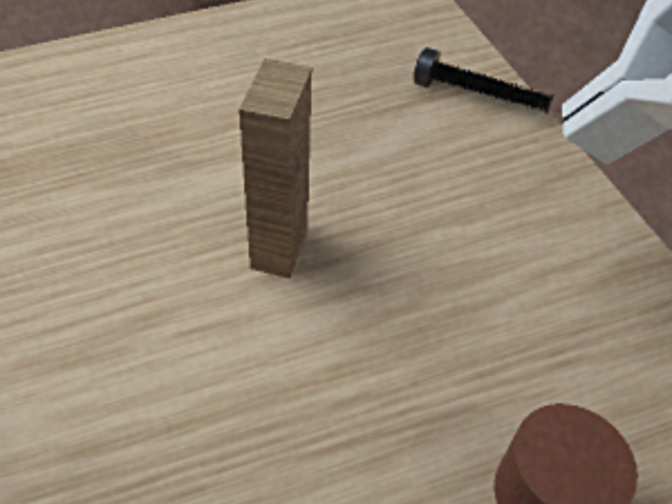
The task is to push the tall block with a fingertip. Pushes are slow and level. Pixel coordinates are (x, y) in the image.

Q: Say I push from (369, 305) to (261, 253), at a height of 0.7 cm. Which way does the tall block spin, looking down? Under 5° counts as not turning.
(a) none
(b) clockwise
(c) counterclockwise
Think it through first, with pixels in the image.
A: In the image, it goes mostly left.
The center of mass is at (278, 177). Projected to the push's height, it's at (279, 239).
The push's line passes below the center of mass.
Pushing left, below the center of mass, turns it clockwise.
Answer: b
